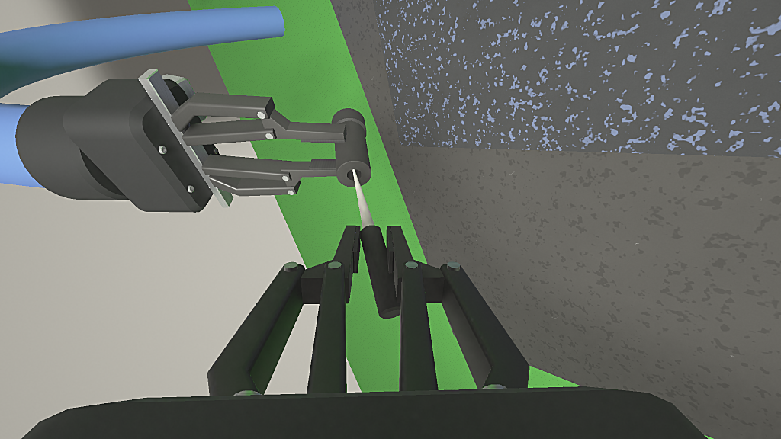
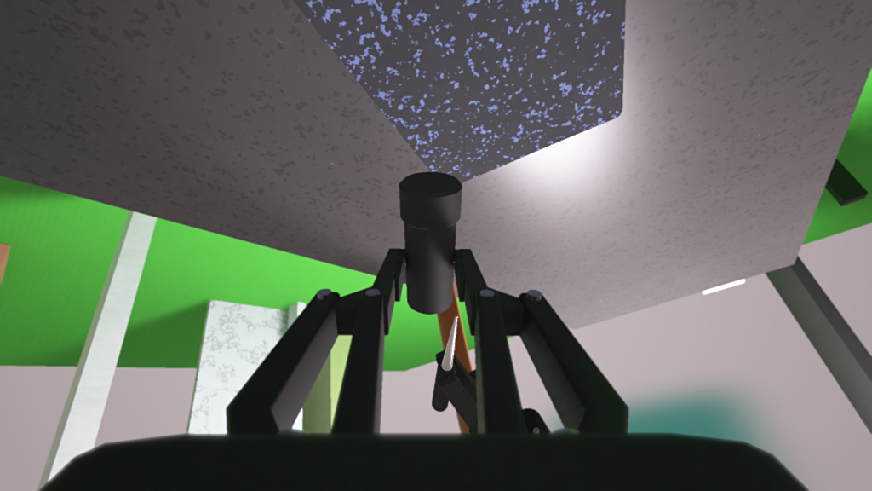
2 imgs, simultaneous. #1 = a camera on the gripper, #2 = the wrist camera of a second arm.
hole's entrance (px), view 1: (354, 175)
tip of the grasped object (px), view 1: (353, 170)
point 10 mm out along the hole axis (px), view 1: (355, 185)
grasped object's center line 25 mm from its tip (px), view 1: (362, 201)
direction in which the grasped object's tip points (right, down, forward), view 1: [-0.25, -0.78, 0.57]
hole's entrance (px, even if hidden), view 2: (429, 299)
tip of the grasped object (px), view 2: (456, 316)
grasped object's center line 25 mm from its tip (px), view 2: (450, 345)
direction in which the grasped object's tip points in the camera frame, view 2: [0.09, -0.79, -0.60]
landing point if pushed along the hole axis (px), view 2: (457, 298)
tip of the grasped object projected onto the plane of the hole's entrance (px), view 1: (352, 157)

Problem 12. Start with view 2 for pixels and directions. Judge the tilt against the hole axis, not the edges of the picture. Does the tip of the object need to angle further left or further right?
Further left

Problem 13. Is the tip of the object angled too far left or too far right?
Too far right

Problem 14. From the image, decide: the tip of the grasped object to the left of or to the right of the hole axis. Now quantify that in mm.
13.8 mm right

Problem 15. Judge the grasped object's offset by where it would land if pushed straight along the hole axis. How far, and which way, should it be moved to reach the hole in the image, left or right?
13.8 mm left

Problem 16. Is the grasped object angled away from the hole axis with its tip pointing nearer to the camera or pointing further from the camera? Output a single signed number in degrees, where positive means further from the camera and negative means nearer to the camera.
-6

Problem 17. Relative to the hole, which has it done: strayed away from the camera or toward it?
away

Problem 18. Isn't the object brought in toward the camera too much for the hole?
No

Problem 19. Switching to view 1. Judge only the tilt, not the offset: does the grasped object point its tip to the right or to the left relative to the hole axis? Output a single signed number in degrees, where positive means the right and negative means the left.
-6
